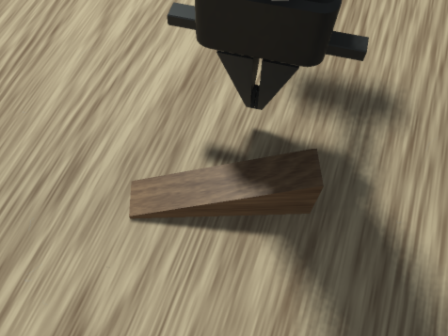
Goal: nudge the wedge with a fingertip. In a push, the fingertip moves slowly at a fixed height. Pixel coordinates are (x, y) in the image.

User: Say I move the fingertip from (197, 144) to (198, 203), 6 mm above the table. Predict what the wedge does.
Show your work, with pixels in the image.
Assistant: In the image, it goes mostly down.
The center of mass is at (244, 188).
The push's line passes left of the center of mass.
Pushing down, left of the center of mass, turns it counterclockwise.
Answer: It slides, and turns counterclockwise by about 30° (seen from above).
